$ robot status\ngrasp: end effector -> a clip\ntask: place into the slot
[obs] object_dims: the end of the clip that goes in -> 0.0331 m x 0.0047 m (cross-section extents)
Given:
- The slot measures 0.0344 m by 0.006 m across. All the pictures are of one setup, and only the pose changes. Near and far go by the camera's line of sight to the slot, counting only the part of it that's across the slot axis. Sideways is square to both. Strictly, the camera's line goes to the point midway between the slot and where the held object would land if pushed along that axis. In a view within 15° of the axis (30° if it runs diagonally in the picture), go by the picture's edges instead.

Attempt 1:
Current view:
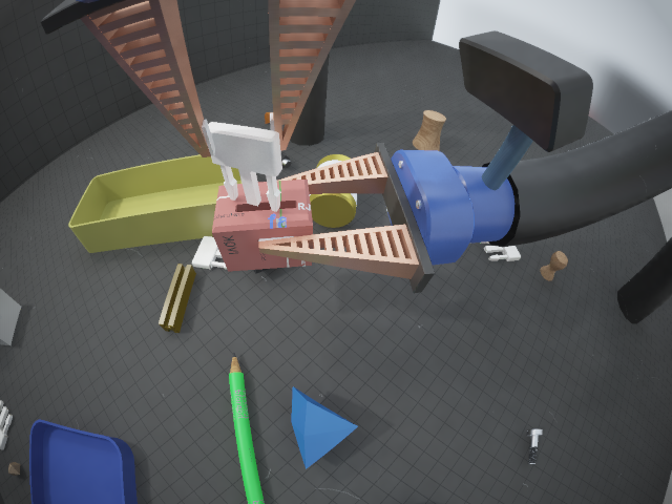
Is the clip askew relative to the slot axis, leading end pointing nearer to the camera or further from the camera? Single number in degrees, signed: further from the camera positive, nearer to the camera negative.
+1.0
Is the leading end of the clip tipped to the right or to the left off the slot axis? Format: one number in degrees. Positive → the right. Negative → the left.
+2.0
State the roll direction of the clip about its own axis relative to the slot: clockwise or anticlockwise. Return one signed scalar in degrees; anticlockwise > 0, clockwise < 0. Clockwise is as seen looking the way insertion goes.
-25.6
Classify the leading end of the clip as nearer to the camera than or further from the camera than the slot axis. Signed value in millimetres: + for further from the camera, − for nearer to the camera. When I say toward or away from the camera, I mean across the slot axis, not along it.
+2.5
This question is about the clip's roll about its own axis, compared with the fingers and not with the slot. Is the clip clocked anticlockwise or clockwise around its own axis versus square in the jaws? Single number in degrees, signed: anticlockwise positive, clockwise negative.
-25.6
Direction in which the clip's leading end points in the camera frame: [-0.06, 0.53, 0.84]

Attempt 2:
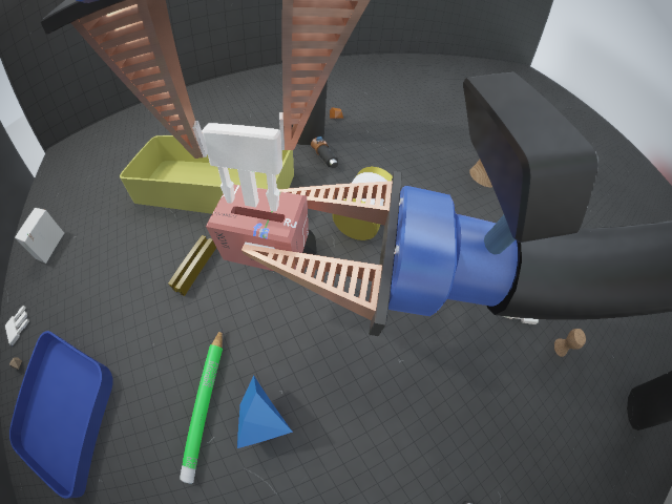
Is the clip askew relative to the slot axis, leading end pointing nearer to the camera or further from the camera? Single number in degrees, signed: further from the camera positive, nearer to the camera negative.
-2.5
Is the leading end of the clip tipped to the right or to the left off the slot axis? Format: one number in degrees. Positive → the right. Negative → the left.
-2.8
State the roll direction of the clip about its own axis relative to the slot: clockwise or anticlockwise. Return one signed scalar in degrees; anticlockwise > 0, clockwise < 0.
0.0
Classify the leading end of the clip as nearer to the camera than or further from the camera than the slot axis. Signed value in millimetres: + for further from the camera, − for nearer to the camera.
-4.3
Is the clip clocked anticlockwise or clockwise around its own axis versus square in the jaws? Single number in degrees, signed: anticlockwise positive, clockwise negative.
-19.3
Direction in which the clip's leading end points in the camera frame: [-0.08, 0.56, 0.82]
